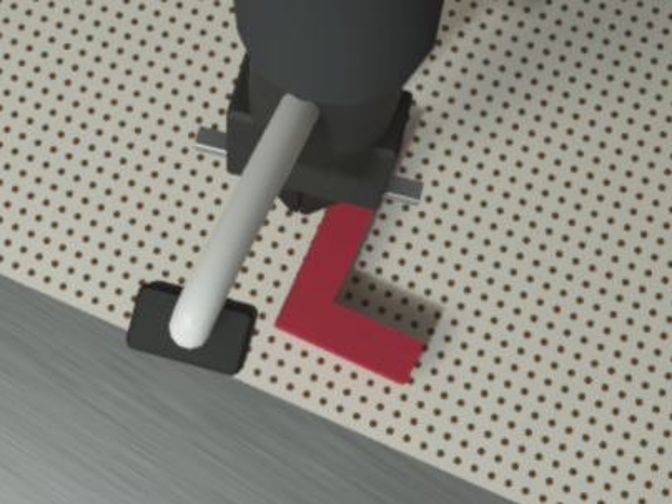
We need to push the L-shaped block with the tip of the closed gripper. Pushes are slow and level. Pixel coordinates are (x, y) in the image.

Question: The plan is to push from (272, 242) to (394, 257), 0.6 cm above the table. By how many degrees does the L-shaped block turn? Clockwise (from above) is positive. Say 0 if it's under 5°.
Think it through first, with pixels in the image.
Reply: In the image, it goes mostly right.
The center of mass is at (347, 266).
The push's line passes above the center of mass.
Pushing right, above the center of mass, turns it clockwise.
Answer: 38
